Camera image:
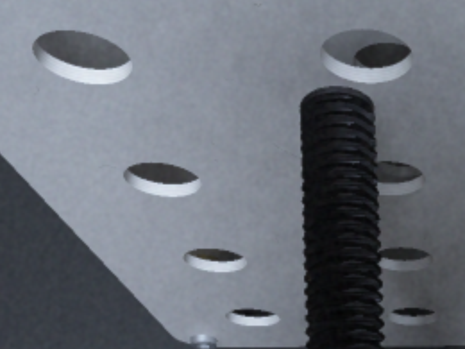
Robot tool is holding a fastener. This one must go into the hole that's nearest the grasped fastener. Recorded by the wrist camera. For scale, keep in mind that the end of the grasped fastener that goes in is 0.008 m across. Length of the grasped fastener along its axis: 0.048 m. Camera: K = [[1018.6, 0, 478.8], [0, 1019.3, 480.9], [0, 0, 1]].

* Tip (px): [337, 105]
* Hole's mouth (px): [366, 57]
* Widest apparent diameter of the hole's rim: 94 px
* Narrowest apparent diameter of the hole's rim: 53 px
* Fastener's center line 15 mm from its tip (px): [342, 241]
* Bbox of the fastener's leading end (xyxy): [300, 84, 374, 124]
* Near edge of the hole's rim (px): [367, 29]
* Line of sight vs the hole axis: 58°
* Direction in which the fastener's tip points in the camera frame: [-0.06, -0.98, 0.17]
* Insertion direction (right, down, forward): [-0.01, -0.99, 0.17]
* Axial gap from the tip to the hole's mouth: 4 mm
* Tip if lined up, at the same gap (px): [366, 96]
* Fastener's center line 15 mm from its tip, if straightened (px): [335, 241]
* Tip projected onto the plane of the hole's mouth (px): [337, 66]
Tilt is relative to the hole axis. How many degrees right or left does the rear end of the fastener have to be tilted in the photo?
3° left.
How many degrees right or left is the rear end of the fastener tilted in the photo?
3° right.
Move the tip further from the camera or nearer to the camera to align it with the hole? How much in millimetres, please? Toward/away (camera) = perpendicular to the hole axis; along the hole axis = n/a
Nearer, 2 mm
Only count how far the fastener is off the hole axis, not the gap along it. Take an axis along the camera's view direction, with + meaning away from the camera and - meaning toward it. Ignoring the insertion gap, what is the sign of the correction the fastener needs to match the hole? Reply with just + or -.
-
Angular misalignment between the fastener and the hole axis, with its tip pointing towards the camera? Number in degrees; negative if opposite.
0
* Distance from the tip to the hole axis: 4 mm
